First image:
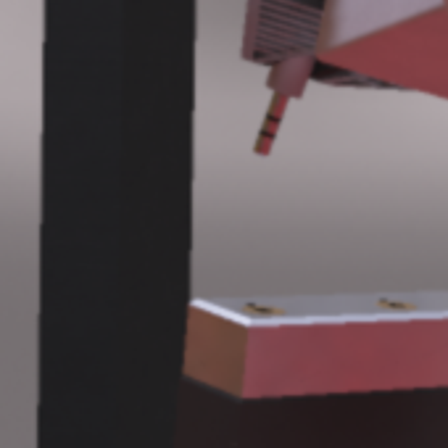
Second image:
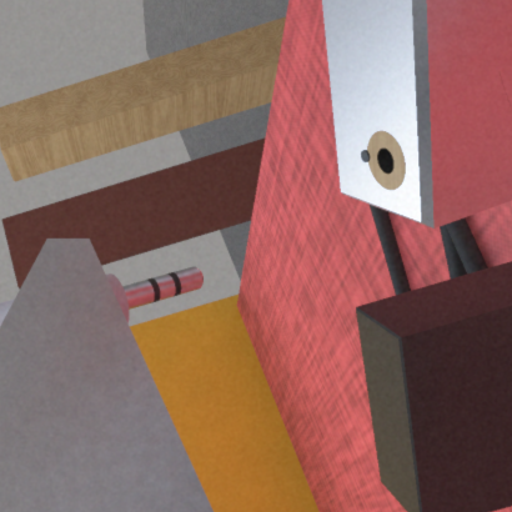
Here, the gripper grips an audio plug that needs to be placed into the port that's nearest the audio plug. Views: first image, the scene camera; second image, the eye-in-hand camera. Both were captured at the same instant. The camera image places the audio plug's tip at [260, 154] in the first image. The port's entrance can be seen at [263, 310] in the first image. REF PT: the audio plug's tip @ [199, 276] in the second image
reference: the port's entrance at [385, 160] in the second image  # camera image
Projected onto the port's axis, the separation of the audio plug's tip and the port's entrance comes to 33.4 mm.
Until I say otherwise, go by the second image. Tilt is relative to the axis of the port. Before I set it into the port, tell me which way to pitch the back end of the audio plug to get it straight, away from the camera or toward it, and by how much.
Away from the camera by 14.9°
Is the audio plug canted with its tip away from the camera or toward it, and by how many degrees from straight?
Tip away from the camera, 14.9°
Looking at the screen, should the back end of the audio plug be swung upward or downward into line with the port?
downward
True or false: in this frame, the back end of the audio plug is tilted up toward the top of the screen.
True
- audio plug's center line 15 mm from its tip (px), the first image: [284, 86]
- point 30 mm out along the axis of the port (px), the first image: [276, 168]
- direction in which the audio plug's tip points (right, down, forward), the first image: [-0.35, 0.91, 0.22]
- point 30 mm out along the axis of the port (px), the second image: [204, 224]
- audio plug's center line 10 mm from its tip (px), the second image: [140, 293]
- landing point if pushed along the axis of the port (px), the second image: [401, 204]
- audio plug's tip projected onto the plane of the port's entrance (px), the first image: [246, 314]
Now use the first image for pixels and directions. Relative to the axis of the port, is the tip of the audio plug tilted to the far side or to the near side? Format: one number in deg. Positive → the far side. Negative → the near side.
4.8
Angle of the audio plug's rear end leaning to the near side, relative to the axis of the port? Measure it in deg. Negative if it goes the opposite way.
4.8
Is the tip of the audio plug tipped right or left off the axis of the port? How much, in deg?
left, 14.6°
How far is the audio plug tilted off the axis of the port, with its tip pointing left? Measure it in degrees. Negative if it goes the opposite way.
14.6
